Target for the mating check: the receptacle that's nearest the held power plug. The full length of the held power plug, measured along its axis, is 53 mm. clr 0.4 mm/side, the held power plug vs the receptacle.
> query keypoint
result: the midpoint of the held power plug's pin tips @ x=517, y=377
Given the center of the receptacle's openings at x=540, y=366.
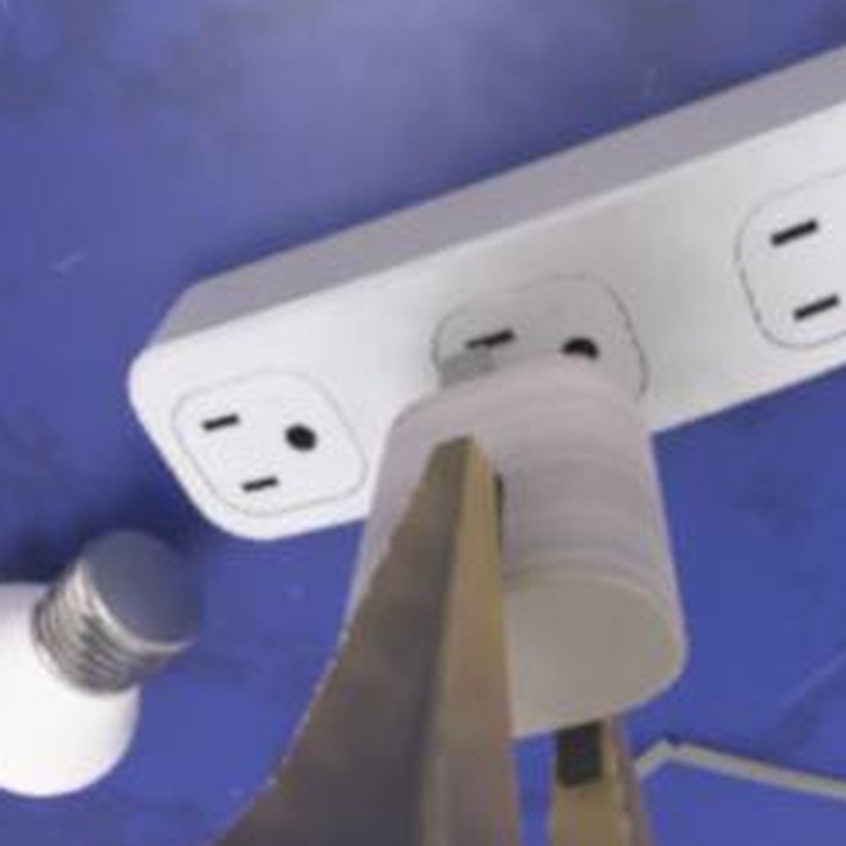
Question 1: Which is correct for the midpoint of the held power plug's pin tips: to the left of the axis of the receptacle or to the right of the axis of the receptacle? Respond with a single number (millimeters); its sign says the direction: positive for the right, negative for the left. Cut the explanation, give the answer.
-3.3
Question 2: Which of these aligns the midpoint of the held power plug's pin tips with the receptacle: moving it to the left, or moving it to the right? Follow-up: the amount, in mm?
Right, 3.3 mm
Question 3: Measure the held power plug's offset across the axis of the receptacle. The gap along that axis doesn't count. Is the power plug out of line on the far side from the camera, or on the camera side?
On the far side from the camera, 1.1 mm.
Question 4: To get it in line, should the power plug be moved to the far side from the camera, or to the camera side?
To the camera side, 1.1 mm.
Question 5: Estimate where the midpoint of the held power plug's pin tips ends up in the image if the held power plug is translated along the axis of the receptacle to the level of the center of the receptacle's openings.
x=517, y=372
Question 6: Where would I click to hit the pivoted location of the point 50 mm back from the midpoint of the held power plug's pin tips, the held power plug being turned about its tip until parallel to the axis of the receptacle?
x=512, y=646
